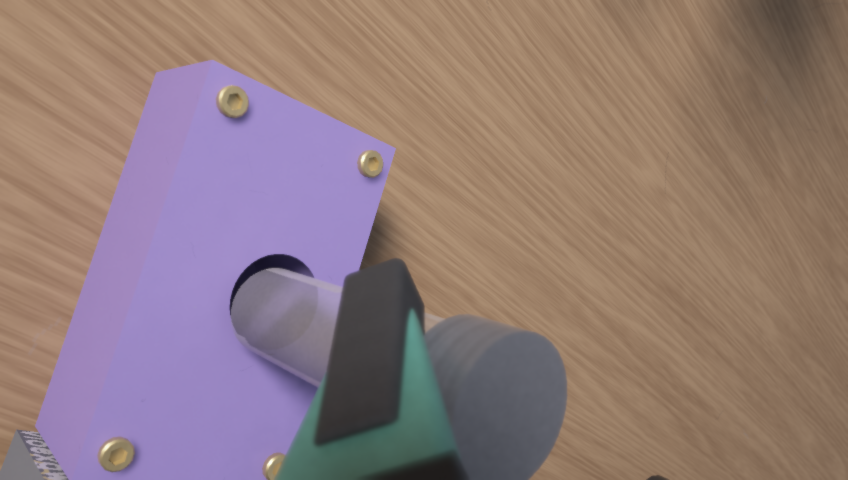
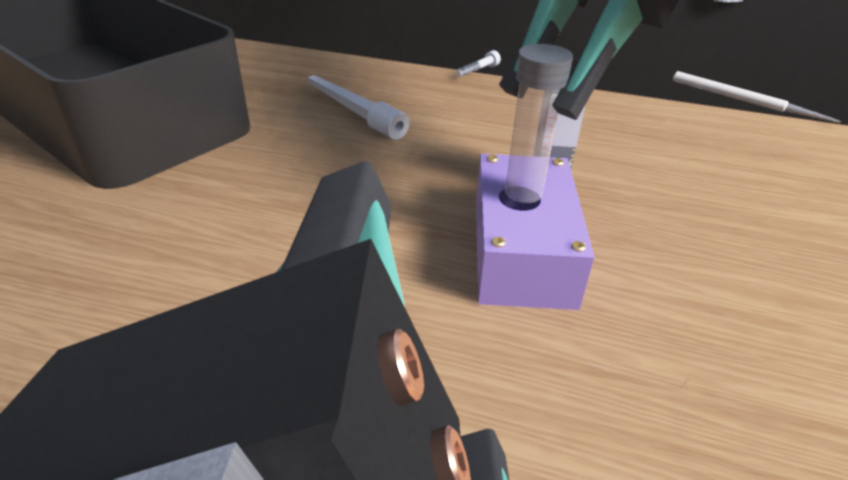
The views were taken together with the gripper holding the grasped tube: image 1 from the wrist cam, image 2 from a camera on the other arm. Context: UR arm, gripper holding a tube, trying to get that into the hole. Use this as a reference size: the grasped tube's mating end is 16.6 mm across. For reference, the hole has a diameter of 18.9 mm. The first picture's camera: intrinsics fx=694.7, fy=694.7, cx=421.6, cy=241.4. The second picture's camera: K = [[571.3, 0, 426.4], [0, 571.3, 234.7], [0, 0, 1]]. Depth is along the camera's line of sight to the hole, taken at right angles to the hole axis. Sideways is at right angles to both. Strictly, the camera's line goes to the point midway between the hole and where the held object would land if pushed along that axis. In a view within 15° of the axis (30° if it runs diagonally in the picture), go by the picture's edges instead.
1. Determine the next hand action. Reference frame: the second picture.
Shift the tube 1.2 mm left and 1.9 mm to the near side. Then guide it straight in.
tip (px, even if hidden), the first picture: (269, 310)
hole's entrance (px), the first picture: (275, 302)
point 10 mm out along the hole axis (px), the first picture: (301, 311)
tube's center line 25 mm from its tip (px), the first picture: (340, 339)
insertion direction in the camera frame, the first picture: [-0.63, -0.11, 0.77]
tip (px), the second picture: (523, 193)
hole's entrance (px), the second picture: (519, 198)
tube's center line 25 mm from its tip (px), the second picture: (531, 144)
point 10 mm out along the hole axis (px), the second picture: (522, 179)
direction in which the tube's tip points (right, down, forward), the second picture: [-0.03, 0.78, 0.62]
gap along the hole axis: 1.4 mm
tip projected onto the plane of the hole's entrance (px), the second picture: (522, 196)
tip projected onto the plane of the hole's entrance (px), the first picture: (266, 308)

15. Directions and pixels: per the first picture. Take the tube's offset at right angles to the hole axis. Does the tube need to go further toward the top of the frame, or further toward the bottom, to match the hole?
Further toward the top

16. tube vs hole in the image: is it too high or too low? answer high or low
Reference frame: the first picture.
low
